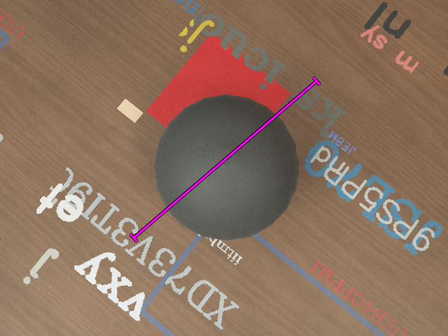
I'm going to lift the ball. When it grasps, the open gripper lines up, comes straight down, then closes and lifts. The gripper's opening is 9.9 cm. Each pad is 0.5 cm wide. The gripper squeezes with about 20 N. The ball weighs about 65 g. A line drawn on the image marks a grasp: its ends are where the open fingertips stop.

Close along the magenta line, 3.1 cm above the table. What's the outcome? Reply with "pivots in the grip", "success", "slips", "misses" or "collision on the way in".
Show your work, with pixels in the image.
Open fingertips: [133, 237] and [316, 81]
Way in: clear.
The fingers overlap it by 2.8 cm from their tips.
Width at the pads: 5.8 cm
Once gripped, the pads press on it about 10° from head-on.
Weight: about 65 g
Center of mass: [226, 167], 0.3 cm horizontally from the middle of where it's gripped
The pads can hold that.
Answer: success
